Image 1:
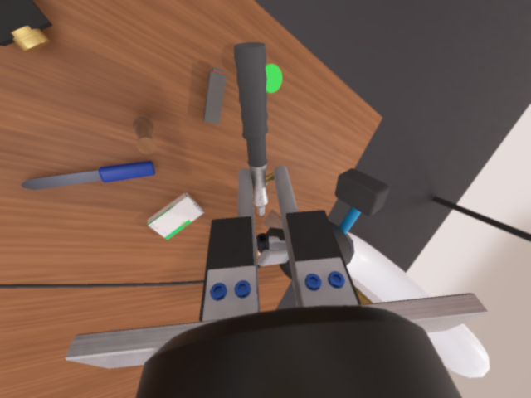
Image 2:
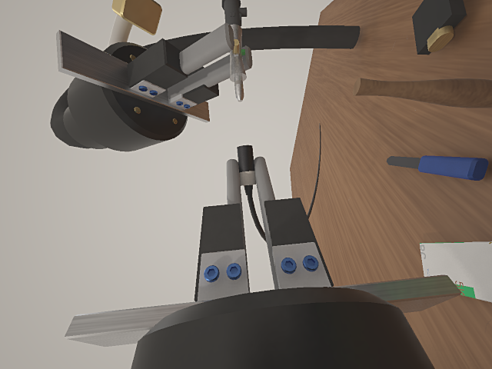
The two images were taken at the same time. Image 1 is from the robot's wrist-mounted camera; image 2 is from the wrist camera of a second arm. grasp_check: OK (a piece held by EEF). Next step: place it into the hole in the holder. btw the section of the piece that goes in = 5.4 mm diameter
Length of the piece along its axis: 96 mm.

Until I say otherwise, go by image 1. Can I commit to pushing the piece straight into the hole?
Yes. It's lined up and straight, so guide it straight in.
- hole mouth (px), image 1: [262, 238]
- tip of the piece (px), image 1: [261, 214]
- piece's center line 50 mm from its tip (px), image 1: [256, 153]
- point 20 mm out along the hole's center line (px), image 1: [261, 222]
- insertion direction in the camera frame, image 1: [0.03, 0.71, 0.70]
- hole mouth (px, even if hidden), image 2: [244, 146]
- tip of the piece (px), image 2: [240, 100]
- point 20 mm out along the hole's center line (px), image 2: [241, 115]
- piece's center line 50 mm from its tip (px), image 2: [233, 23]
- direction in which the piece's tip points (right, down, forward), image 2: [0.09, 1.00, -0.03]
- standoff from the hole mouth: 29 mm
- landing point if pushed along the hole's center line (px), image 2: [244, 146]
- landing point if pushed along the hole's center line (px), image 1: [262, 238]
